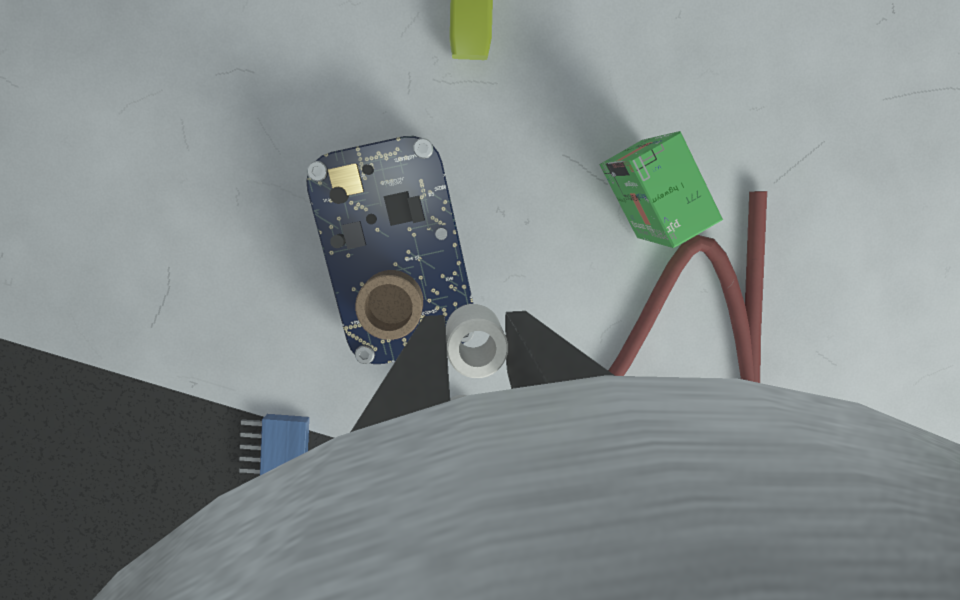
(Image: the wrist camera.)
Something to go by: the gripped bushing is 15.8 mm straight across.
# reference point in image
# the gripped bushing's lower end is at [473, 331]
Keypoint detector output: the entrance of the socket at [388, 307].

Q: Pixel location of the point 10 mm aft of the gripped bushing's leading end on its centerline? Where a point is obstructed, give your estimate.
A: [475, 340]
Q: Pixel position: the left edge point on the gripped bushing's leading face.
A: [445, 331]
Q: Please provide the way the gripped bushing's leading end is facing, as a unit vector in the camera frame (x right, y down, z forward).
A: [-0.07, -0.19, 0.98]
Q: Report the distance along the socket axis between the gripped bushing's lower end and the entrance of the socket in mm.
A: Unclear from nearly end-on: probably 19 to 41 mm. A side view would settle it.
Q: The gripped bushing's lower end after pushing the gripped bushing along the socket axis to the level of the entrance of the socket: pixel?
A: [469, 307]
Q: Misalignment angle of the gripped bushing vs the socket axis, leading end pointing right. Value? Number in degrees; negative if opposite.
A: -1.0
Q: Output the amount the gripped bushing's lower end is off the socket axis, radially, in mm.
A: 27 mm
